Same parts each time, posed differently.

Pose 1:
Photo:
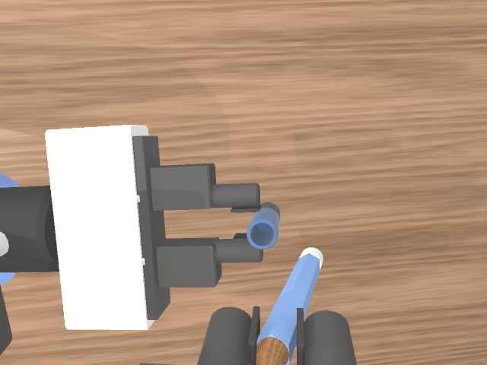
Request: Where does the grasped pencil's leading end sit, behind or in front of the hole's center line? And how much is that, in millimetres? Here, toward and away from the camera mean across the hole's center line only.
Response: behind, 8.5 mm

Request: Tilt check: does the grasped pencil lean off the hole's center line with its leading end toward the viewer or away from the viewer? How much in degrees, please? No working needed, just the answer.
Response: 0°
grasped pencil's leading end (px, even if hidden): (312, 257)
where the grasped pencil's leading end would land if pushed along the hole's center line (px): (311, 254)
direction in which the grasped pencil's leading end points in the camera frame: [0.28, -0.11, 0.95]

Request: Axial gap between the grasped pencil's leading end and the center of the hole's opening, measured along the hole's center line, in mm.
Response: Can't tell exactly from nearly end-on: roughly 0 to 15 mm. A side view would settle it.

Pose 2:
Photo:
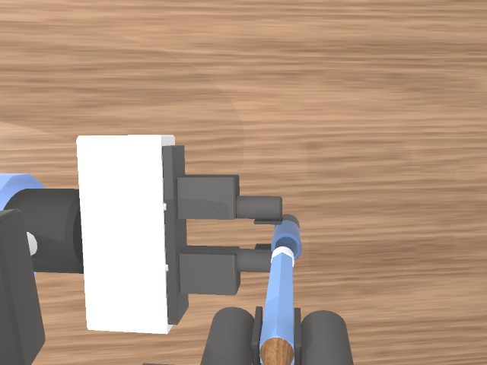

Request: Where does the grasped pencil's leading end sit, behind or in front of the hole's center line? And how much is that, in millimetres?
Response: behind, 1.2 mm

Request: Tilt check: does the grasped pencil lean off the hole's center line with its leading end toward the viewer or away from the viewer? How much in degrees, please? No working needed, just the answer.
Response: 0°
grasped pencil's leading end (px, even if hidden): (282, 256)
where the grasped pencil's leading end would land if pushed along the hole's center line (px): (283, 250)
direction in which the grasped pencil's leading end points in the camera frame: [0.11, -0.11, 0.99]
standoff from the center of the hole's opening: 10.5 mm

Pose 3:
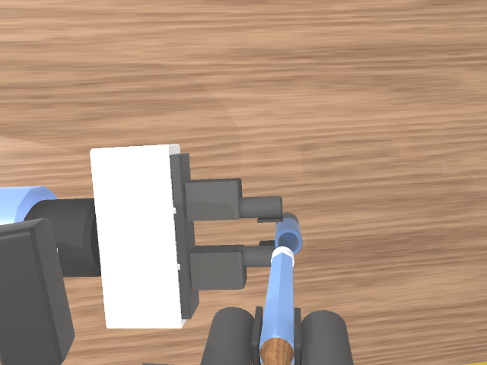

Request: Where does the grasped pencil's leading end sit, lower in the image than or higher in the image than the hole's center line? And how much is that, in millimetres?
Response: higher, 1.3 mm

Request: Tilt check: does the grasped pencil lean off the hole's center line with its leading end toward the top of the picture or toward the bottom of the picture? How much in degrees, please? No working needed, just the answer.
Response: 0°
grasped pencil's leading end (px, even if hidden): (282, 256)
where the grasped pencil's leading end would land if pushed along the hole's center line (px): (282, 240)
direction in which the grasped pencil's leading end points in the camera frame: [0.11, -0.11, 0.99]
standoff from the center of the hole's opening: 29.8 mm

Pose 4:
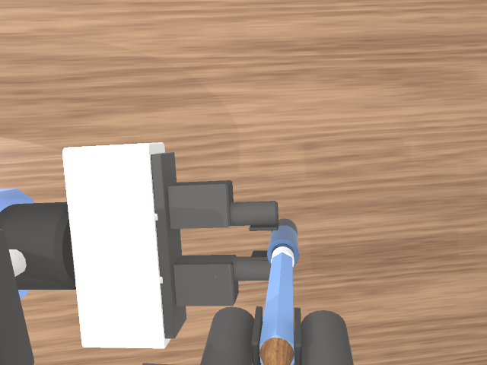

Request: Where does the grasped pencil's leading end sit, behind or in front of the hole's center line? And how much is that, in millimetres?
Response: 0.0 mm

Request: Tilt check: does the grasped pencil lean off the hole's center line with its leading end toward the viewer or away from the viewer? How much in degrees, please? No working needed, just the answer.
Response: 0°
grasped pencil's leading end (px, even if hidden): (282, 256)
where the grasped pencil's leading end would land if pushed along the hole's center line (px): (283, 255)
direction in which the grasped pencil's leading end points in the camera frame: [0.11, -0.11, 0.99]
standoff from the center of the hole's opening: 2.3 mm

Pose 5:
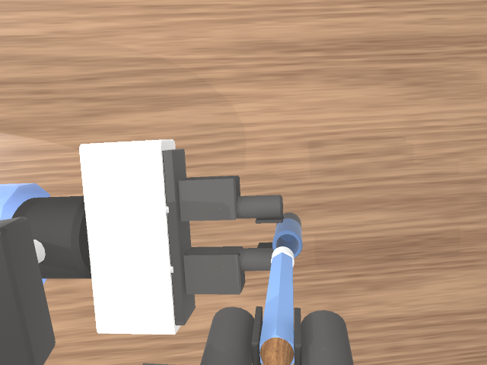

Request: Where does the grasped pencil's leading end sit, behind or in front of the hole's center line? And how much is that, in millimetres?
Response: behind, 1.7 mm

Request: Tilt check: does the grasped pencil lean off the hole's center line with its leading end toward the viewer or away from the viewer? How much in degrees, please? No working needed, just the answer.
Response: 0°
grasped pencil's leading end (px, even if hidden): (282, 256)
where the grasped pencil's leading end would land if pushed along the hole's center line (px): (283, 248)
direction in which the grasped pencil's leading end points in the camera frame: [0.11, -0.11, 0.99]
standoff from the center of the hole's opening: 13.9 mm

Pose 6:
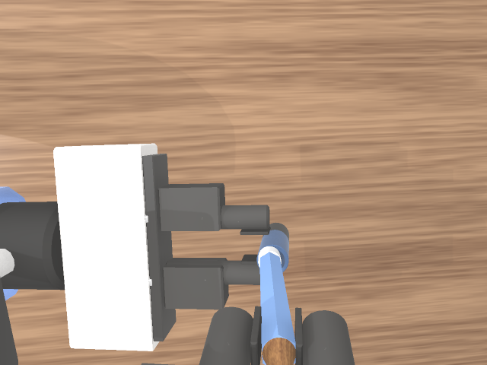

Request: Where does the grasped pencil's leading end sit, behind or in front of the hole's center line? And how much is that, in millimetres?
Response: in front, 1.8 mm
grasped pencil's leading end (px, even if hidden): (269, 256)
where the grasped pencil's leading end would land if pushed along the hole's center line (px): (269, 255)
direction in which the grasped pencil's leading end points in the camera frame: [0.03, -0.11, 0.99]
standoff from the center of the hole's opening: 0.5 mm
